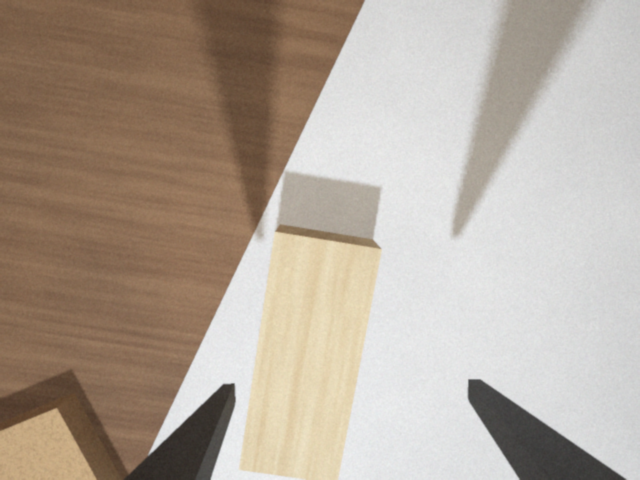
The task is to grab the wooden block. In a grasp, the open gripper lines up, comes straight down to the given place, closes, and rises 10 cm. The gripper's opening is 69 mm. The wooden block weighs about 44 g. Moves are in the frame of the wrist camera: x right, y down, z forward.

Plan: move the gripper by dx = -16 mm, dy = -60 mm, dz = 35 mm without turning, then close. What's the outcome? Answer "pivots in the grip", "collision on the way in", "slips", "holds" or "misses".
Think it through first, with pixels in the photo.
Open fingertips: (212, 201) and (394, 198)
Their height above the table: 2 mm
Way in: clear.
Between the pads: nothing. They close 6 mm to the side of it.
Answer: misses

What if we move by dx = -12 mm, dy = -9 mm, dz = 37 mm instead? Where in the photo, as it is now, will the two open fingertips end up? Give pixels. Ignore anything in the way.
(222, 334) and (402, 331)

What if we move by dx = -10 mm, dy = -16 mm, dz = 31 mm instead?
(223, 319) and (410, 316)
